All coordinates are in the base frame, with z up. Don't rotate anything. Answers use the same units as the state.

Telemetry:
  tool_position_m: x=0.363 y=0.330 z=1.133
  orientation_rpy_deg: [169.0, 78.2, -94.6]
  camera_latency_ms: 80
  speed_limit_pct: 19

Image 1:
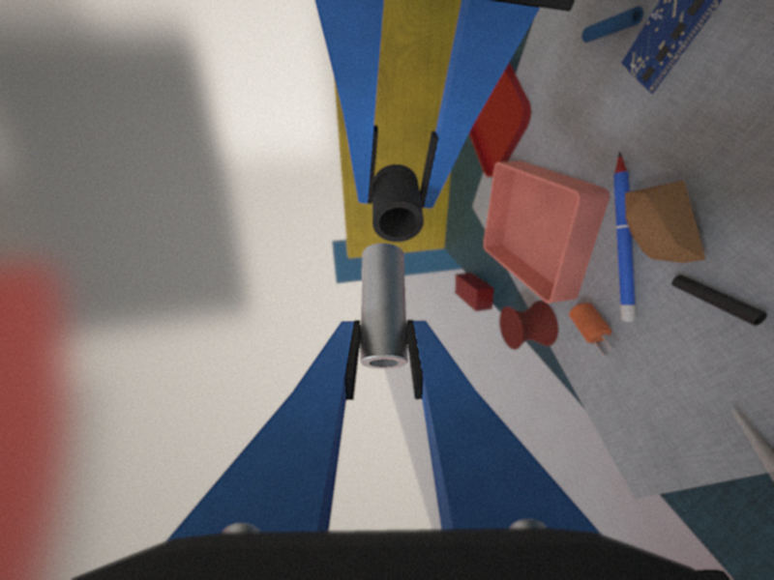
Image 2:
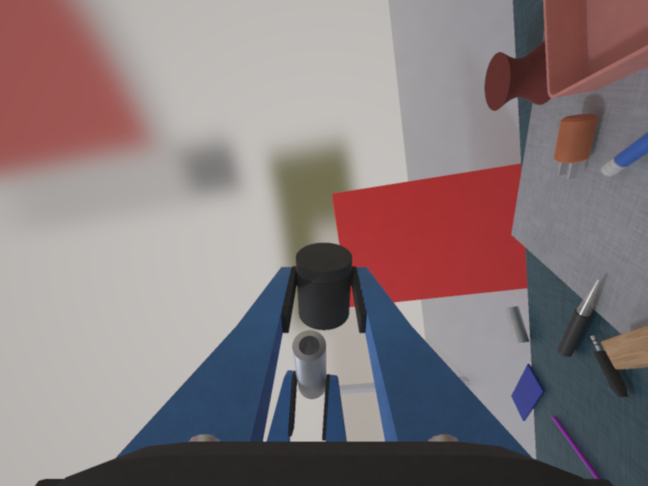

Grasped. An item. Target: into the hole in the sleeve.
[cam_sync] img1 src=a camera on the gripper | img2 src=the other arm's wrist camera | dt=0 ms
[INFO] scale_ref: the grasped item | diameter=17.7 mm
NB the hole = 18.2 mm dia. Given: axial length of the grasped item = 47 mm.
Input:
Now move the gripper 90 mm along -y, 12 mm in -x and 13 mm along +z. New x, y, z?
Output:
x=0.351 y=0.240 z=1.146
